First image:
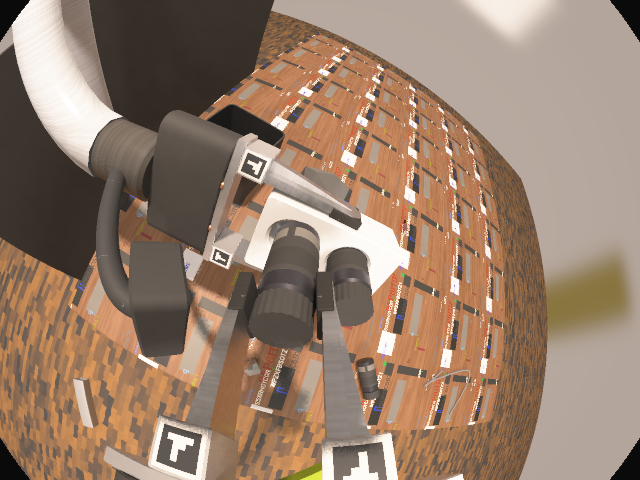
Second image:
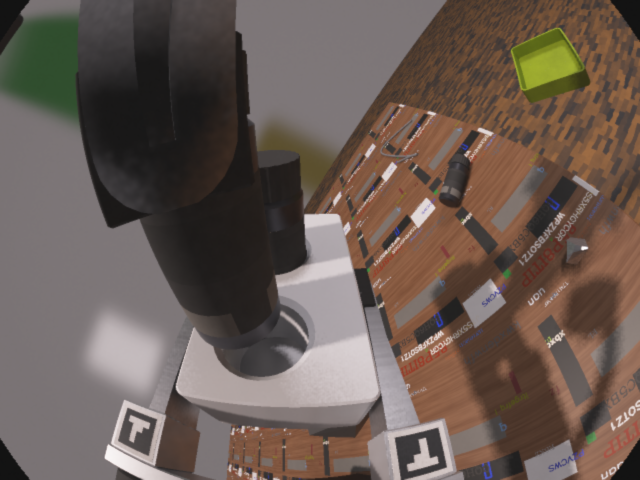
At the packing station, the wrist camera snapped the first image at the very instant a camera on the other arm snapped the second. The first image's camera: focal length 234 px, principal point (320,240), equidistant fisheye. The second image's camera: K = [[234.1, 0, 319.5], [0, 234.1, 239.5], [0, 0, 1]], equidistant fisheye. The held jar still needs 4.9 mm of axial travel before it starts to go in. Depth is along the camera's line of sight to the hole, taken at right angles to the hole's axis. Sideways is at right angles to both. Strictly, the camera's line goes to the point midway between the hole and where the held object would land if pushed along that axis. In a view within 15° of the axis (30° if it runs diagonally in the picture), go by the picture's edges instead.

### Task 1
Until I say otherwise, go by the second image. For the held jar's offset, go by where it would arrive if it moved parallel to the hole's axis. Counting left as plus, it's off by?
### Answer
5.1 mm
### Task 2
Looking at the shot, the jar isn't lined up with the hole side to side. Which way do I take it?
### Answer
Right
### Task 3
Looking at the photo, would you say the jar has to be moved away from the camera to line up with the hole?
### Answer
No
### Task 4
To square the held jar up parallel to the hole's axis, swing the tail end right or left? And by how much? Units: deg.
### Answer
0 degrees
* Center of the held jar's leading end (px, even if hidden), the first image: (297,239)
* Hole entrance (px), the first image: (289,241)
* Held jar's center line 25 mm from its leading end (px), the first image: (292,266)
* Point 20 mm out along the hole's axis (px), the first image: (284,261)
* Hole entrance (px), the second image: (262,332)
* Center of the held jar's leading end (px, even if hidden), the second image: (237,314)
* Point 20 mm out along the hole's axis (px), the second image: (247,286)
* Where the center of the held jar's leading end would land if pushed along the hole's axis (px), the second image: (241,324)
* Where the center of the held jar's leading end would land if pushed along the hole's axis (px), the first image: (298,235)
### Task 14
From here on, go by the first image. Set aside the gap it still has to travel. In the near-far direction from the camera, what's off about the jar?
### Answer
It's too near the camera.
